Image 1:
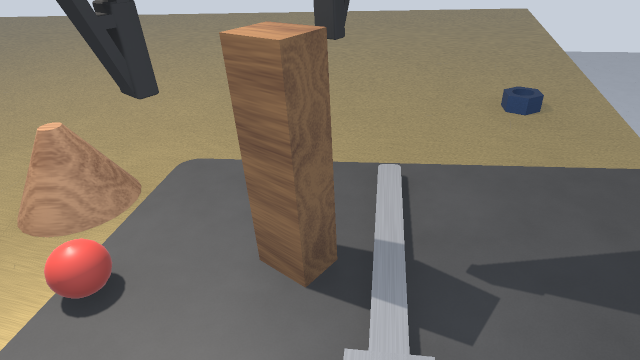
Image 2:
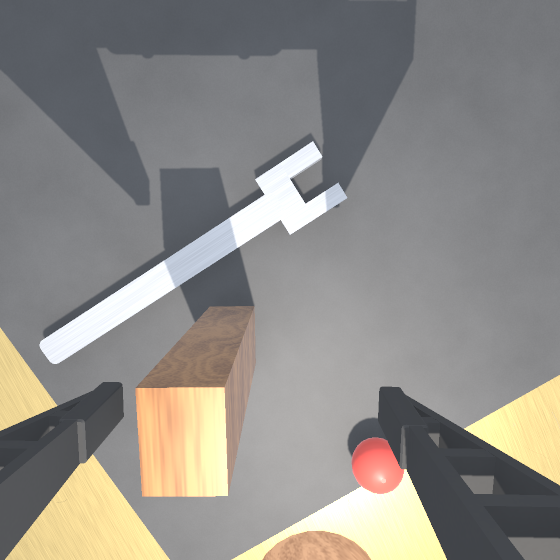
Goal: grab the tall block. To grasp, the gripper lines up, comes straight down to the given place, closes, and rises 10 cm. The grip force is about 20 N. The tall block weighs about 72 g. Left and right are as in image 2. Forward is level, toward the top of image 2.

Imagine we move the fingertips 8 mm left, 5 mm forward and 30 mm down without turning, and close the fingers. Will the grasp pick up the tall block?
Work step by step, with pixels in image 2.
Open fingertips: [131, 355] and [339, 359]
Their height above the table: 89 mm
Way in: clear.
The fingers overlap it by 36 mm from their tips.
Width at the pads: 29 mm
Once gripped, the pads press on it head-on.
Weight: about 72 g
Center of mass: [216, 371], 16 mm horizontally from the middle of where it's gripped
The pads can hold that.
Answer: Yes.

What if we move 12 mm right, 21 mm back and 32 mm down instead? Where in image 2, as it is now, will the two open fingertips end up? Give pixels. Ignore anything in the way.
[185, 415] and [387, 418]

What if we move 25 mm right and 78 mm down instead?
[232, 335] and [393, 338]

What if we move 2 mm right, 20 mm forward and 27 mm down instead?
[153, 320] and [369, 324]

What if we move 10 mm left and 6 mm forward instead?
[92, 381] and [348, 385]
